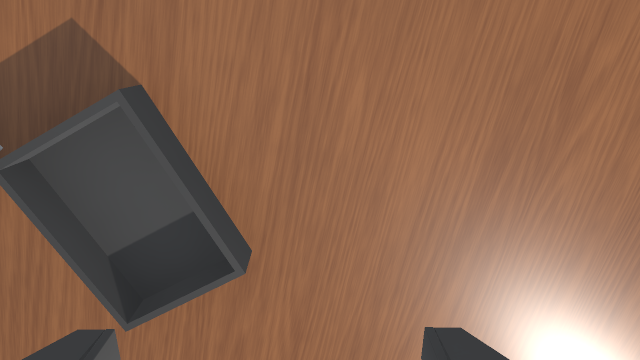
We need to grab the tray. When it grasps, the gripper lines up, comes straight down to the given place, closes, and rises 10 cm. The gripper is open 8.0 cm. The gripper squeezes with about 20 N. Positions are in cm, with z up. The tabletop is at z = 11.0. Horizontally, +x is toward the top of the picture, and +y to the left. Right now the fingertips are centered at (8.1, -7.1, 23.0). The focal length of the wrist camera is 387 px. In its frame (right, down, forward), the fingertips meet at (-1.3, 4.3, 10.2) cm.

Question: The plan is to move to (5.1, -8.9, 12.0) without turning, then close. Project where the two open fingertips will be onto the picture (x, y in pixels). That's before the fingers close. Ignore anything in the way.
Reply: (252, 244) and (395, 244)

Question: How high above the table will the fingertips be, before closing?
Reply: 1.0 cm

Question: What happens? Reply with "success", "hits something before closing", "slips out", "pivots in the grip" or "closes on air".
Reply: hits something before closing

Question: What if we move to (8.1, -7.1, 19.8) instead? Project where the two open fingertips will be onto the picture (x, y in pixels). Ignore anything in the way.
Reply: (163, 275) and (396, 274)

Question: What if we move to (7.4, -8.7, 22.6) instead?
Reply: (188, 351) and (470, 349)
